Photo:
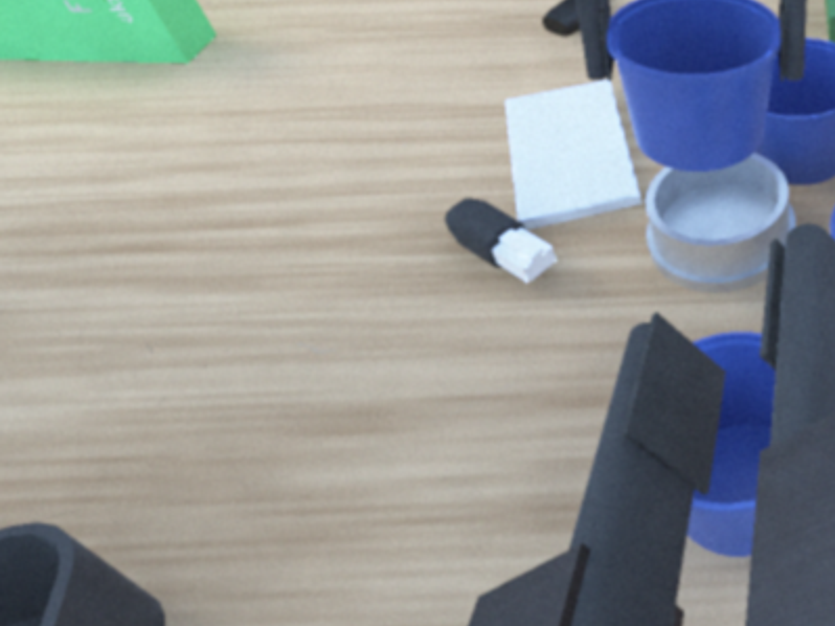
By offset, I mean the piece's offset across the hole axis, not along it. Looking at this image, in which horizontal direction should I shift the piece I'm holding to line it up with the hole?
To the right.

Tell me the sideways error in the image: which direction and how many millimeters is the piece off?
Left, 2.6 mm

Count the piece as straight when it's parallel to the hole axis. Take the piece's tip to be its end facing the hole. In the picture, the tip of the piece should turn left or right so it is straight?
right

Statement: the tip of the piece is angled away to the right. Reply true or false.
false

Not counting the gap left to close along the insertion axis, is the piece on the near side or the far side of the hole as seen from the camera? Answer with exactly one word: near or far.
near

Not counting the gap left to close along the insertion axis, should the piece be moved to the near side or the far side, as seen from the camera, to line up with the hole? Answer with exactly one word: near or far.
far

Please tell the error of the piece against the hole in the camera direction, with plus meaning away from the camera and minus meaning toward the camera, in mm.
-2.7 mm

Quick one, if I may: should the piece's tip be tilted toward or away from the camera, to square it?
Away
